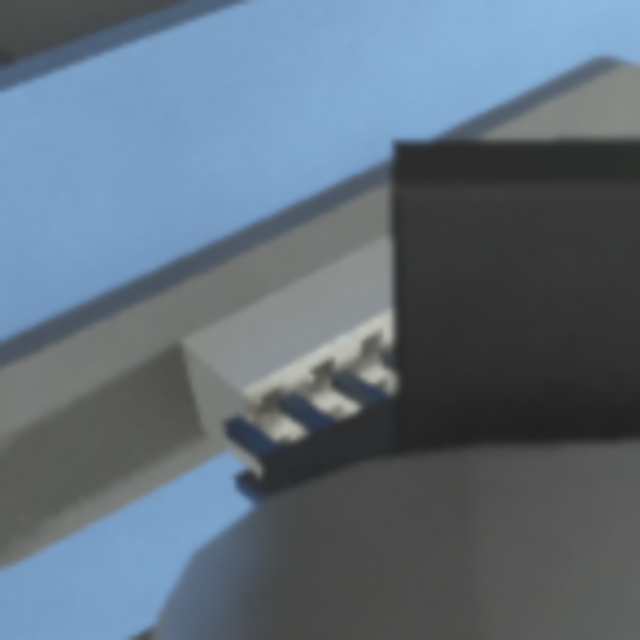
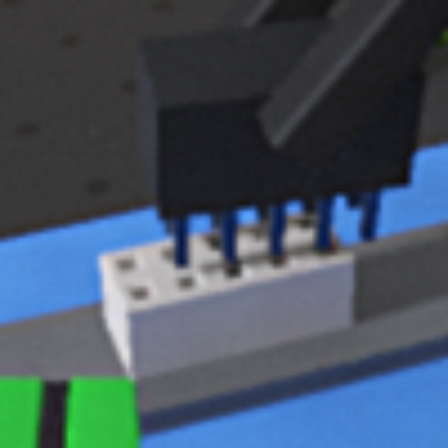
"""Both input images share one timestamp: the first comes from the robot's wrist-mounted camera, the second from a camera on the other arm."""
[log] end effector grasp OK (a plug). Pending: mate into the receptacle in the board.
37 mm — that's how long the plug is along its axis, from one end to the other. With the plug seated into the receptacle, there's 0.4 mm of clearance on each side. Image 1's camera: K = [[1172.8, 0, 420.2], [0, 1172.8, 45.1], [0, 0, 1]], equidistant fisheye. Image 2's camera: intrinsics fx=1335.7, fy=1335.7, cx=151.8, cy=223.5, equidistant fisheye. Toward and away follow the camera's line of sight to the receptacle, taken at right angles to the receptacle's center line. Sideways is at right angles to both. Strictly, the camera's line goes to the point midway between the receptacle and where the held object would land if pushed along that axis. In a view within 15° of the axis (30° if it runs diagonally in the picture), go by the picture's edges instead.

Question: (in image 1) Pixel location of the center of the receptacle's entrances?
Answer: (375, 370)

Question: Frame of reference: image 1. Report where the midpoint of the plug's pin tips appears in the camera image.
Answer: (342, 405)

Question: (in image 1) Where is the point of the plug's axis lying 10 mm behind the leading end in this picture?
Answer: (389, 434)

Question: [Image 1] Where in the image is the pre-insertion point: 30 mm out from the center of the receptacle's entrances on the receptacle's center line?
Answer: (533, 478)

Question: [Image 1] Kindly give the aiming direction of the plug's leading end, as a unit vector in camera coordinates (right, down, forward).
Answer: [-0.63, -0.12, 0.77]

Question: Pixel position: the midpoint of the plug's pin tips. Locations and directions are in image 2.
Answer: (269, 233)

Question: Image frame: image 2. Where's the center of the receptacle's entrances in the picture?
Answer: (227, 255)

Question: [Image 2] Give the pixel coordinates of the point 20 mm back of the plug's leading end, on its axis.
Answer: (275, 142)

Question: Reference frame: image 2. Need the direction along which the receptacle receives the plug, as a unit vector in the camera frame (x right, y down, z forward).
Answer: [0.05, 0.80, 0.60]

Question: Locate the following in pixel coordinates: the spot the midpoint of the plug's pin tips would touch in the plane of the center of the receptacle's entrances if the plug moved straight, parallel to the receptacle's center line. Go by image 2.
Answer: (269, 246)

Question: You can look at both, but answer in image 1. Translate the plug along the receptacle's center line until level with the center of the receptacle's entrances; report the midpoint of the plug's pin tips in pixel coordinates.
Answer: (330, 396)

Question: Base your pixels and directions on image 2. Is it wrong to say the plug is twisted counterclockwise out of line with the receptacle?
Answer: Yes

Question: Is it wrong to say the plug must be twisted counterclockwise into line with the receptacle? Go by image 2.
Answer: No

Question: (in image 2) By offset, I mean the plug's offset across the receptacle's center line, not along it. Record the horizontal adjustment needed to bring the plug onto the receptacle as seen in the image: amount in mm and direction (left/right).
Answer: 7.1 mm left

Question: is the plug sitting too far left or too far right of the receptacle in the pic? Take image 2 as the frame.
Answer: too far right

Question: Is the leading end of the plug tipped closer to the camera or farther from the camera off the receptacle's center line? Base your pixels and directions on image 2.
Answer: farther

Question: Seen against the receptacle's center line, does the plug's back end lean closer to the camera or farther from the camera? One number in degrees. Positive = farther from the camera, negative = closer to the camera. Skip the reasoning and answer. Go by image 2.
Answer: -7.1

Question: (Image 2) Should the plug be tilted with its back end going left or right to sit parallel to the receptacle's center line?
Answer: left

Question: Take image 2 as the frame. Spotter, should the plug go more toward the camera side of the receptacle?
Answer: Yes

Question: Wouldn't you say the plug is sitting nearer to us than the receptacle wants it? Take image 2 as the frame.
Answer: No
